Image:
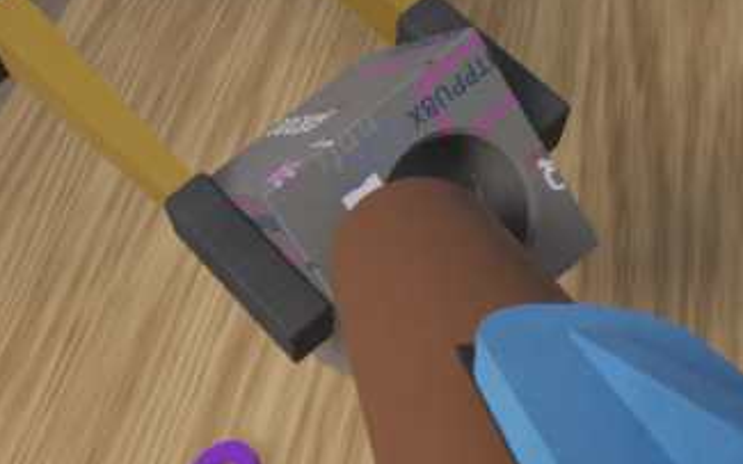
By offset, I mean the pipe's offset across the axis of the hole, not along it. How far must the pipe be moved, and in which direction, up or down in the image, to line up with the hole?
8.6 mm up

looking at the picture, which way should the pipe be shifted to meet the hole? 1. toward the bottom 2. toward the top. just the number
2

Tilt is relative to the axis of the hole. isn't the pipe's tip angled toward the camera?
no

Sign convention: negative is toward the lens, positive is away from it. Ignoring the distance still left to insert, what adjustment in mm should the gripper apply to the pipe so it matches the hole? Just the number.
10.1

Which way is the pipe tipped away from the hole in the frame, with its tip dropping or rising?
rising

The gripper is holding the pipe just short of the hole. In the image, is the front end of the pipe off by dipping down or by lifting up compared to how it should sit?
up
